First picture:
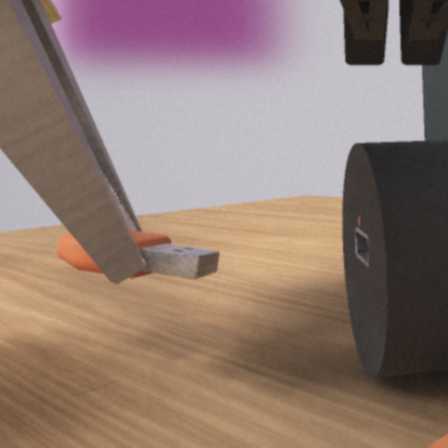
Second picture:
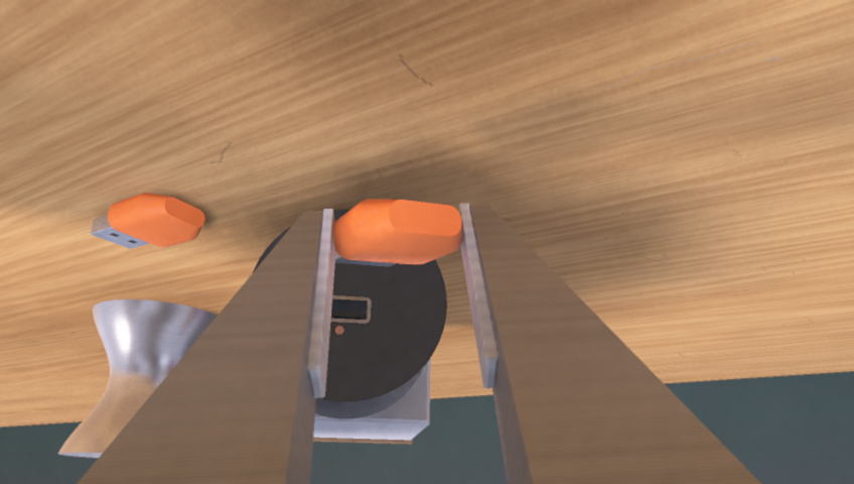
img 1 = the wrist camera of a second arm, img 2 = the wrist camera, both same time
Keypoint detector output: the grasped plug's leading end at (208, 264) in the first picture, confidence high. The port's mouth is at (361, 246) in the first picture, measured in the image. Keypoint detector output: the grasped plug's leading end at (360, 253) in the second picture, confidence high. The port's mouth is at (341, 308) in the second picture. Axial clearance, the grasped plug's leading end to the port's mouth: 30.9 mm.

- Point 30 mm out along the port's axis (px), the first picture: (211, 256)
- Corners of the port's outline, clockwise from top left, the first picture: (356, 230), (367, 239), (368, 263), (356, 252)
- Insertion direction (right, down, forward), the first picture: [0.98, -0.03, 0.19]
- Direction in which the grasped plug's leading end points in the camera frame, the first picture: [0.98, 0.11, -0.14]
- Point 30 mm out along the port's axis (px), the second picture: (339, 265)
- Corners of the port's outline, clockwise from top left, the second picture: (315, 297), (367, 300), (366, 320), (314, 317)
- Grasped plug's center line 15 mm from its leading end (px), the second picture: (390, 237)
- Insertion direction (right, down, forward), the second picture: [-0.12, 0.37, 0.92]
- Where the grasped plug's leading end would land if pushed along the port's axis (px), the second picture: (358, 300)
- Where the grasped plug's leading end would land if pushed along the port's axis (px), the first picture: (358, 254)

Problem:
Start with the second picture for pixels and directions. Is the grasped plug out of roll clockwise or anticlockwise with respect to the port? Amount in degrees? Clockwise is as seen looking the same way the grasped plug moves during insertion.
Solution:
Anticlockwise, 4°

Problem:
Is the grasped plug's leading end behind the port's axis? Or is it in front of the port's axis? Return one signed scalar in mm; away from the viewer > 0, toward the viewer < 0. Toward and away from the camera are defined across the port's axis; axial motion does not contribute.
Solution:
+2.2

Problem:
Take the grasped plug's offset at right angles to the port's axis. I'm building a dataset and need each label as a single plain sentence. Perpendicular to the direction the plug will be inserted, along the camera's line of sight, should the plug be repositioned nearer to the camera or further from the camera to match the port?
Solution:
It should be repositioned nearer to the camera.

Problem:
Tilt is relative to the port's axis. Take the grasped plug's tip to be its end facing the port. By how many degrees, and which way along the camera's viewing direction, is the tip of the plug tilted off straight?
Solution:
10° away from the camera

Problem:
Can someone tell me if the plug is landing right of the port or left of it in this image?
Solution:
It's landing right of it.

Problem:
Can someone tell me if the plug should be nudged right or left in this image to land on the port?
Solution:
It should be nudged left.

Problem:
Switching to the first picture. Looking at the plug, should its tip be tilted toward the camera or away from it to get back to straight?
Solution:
away

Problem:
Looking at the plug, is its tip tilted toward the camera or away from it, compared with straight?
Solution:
toward

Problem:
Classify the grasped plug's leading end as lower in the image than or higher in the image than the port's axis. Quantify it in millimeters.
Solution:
Lower, 1.7 mm

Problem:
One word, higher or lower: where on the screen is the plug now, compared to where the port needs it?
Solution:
lower
